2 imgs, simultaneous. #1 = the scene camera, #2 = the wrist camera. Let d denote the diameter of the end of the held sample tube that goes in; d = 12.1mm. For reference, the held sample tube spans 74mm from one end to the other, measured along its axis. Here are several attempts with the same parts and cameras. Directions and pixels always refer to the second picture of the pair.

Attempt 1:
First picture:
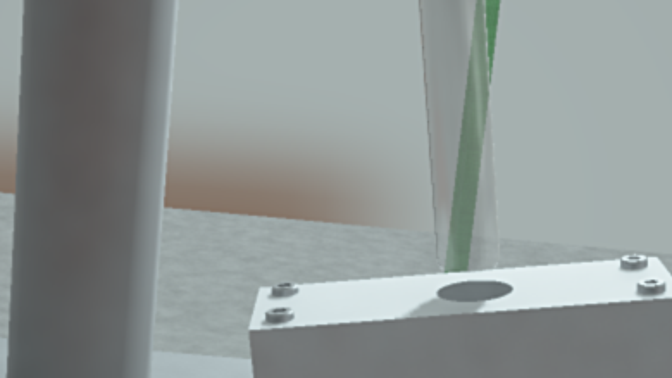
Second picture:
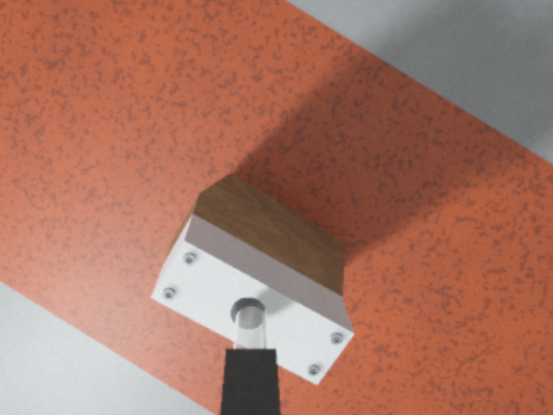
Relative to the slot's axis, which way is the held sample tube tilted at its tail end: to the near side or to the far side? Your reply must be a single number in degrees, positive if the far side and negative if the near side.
0

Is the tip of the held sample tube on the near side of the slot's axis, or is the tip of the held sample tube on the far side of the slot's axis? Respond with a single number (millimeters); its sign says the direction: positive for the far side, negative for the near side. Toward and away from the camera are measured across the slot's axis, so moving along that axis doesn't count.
-0.1

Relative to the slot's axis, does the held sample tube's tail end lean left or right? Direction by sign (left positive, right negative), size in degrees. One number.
0

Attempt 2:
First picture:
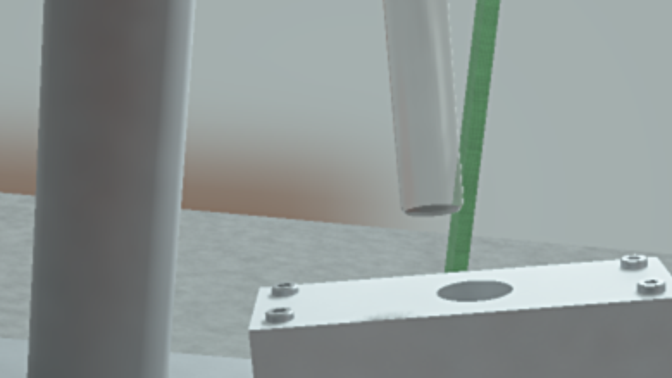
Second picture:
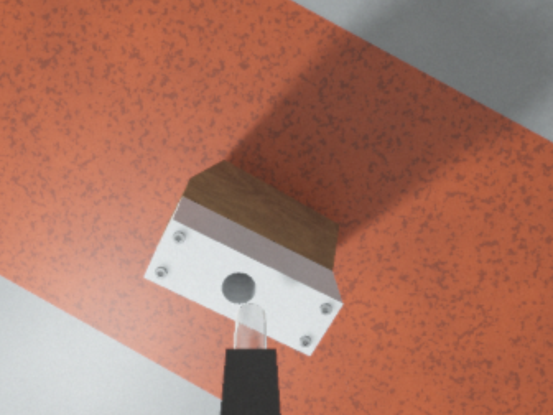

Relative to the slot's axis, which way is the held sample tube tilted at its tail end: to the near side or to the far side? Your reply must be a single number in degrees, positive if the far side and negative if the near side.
+1

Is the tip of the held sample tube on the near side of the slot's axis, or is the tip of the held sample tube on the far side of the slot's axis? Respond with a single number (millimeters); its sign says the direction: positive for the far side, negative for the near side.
+4.8

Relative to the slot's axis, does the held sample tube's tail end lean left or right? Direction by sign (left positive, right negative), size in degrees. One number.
0
